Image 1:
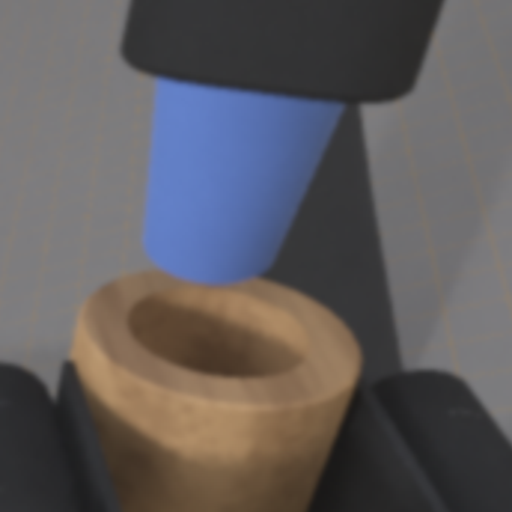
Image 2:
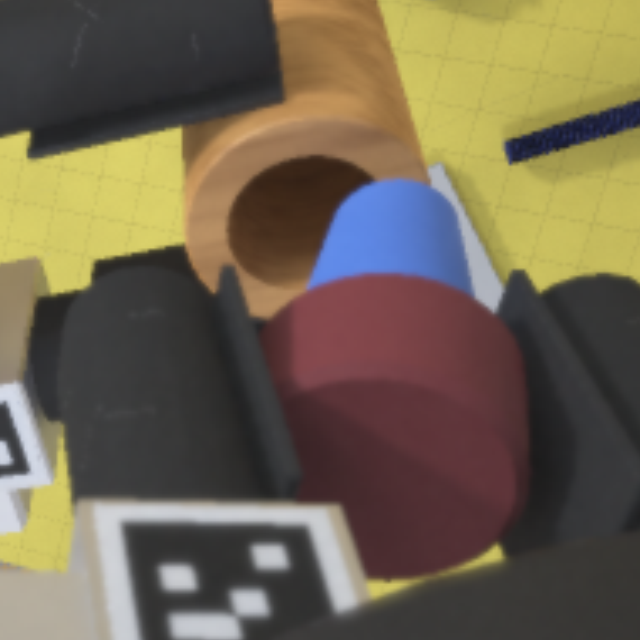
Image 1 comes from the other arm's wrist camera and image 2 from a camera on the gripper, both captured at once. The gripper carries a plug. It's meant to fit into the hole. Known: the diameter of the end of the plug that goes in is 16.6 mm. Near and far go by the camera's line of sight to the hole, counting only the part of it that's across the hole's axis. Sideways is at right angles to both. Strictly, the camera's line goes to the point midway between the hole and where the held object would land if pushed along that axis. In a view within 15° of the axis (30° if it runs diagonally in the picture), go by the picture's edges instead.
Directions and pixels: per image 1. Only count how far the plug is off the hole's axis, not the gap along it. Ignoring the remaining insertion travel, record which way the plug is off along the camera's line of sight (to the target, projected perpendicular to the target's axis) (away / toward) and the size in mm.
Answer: Away, 8 mm
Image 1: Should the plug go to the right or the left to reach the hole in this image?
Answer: The right
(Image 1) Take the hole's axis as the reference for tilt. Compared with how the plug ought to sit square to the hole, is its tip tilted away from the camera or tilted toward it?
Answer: Away from the camera
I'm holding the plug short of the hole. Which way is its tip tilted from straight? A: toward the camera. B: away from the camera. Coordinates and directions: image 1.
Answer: B
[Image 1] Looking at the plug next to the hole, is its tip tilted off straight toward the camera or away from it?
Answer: Its tip is tilted off away from the camera.
